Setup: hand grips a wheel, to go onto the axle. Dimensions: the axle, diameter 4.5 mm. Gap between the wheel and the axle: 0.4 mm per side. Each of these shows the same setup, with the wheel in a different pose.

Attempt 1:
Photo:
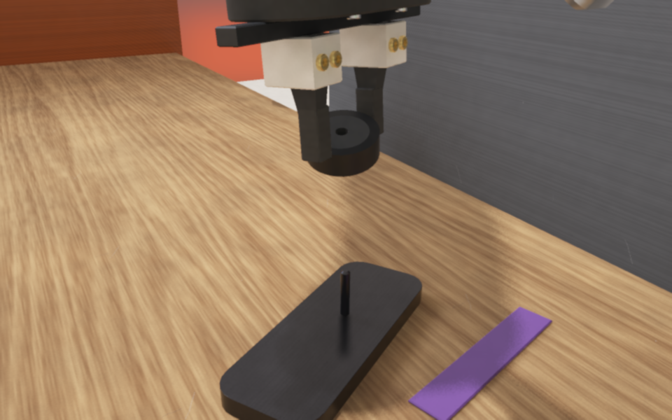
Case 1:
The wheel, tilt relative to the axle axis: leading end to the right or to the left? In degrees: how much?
3 degrees right
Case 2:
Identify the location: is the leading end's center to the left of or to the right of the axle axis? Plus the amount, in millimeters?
1.9 mm left
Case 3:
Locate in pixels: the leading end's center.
(342, 154)

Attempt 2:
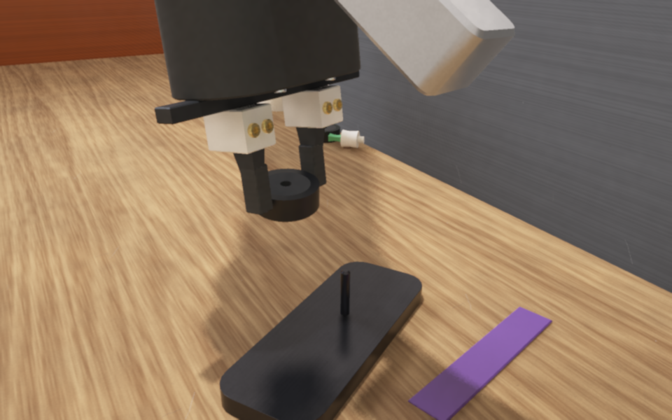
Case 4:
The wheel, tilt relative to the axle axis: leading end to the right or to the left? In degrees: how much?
1 degree left
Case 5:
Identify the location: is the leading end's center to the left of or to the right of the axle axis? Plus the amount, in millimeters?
27.3 mm left
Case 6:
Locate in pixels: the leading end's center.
(286, 205)

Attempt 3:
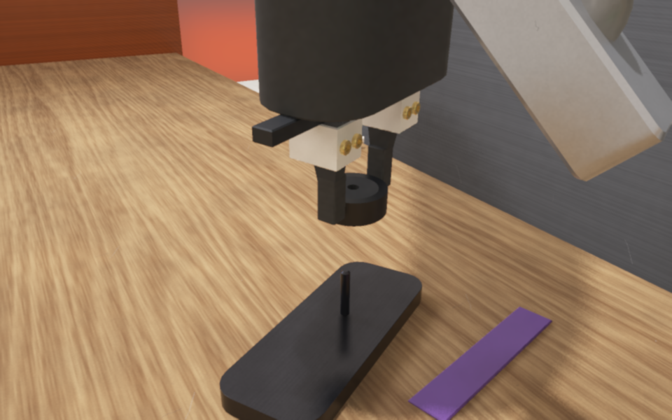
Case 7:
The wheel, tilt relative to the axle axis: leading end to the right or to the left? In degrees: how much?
1 degree left
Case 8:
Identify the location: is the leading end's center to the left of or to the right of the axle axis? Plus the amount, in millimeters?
2.6 mm right
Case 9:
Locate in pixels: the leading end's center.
(352, 210)

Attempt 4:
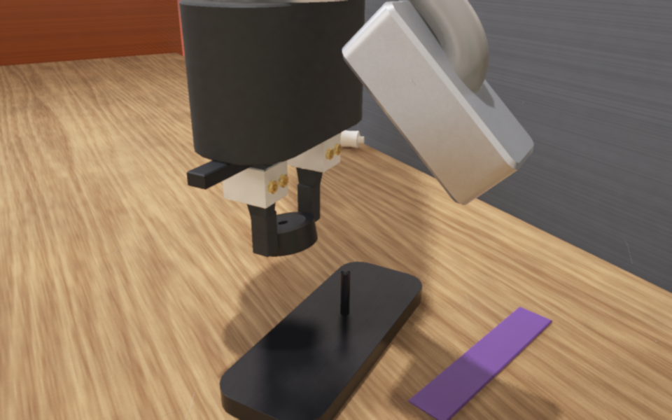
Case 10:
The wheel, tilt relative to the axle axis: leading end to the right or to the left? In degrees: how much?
10 degrees right
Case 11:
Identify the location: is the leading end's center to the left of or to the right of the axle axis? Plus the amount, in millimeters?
27.7 mm left
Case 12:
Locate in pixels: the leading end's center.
(287, 244)

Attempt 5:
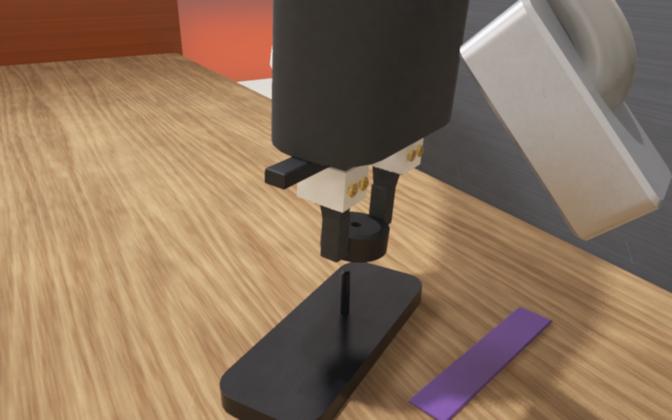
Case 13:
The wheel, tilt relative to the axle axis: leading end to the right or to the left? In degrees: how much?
5 degrees left
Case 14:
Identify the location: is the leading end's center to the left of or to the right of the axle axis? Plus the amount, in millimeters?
3.4 mm right
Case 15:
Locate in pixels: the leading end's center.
(353, 247)

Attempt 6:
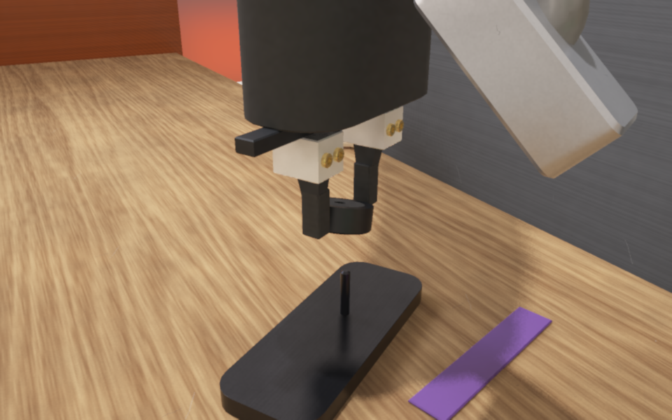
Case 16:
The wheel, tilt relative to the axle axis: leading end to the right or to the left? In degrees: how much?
5 degrees left
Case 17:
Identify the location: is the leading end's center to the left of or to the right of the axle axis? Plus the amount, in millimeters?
4.0 mm left
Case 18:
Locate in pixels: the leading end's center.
(337, 227)
